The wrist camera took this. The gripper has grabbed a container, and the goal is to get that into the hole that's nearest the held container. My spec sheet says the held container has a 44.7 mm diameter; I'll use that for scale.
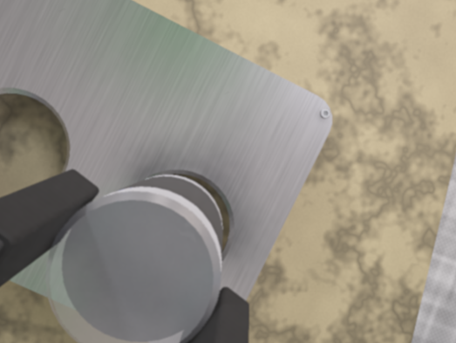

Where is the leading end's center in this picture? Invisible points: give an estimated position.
(168, 228)
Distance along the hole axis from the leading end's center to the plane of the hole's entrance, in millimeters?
7.1 mm
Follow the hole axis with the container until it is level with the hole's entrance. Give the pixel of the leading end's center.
(171, 224)
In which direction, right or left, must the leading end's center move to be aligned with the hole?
Right
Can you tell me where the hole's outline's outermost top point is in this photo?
(176, 174)
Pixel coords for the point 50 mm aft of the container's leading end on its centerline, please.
(138, 272)
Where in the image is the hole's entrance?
(176, 227)
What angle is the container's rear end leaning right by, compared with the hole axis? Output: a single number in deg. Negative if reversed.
+1
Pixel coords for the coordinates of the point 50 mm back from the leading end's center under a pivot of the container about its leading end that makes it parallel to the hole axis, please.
(134, 271)
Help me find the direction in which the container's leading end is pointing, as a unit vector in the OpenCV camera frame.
[-0.08, -0.03, 1.00]
